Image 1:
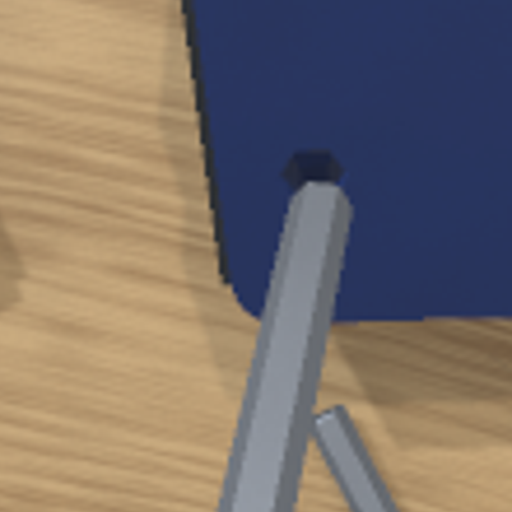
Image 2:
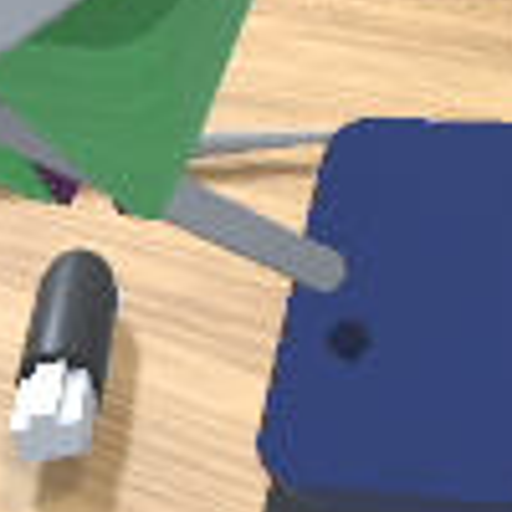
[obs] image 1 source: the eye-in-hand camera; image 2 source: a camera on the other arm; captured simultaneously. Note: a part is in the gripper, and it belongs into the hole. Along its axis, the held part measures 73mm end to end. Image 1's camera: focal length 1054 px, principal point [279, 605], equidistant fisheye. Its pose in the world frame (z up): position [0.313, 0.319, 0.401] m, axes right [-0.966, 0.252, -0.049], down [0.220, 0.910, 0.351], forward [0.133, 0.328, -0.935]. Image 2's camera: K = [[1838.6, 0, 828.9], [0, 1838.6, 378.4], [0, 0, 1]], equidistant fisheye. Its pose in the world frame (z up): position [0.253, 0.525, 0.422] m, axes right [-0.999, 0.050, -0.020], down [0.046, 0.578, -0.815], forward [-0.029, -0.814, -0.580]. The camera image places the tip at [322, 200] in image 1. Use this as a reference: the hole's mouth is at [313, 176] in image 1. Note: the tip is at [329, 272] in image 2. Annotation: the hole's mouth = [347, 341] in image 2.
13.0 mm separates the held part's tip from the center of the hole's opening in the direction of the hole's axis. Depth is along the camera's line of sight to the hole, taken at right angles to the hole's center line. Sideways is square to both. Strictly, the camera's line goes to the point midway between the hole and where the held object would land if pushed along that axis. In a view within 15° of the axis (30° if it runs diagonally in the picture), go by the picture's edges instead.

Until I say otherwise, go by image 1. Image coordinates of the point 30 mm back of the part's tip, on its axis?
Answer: [269, 447]
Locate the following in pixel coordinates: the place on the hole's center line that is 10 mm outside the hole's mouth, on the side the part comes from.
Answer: [314, 224]
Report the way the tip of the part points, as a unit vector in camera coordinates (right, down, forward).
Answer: [0.17, -0.89, 0.41]
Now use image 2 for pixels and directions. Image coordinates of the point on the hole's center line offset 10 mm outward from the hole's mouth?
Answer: [323, 313]
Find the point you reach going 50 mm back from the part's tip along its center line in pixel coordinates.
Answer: [102, 164]
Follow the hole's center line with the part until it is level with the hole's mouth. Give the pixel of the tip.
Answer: [359, 310]
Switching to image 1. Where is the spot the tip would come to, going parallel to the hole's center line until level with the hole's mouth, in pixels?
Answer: [319, 138]
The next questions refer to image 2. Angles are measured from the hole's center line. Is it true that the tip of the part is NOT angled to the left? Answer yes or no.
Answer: yes
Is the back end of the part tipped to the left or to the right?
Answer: left
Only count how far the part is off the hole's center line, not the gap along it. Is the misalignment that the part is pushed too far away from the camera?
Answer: Yes
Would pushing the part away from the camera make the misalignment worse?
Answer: Yes
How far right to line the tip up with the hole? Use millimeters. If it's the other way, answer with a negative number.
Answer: -4.2
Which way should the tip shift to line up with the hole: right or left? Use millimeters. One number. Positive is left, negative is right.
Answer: 4.2
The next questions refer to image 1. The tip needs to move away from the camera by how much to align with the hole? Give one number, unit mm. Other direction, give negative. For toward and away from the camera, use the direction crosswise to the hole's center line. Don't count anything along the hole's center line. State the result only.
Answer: 4.8
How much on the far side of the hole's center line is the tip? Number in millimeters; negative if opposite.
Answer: -4.8
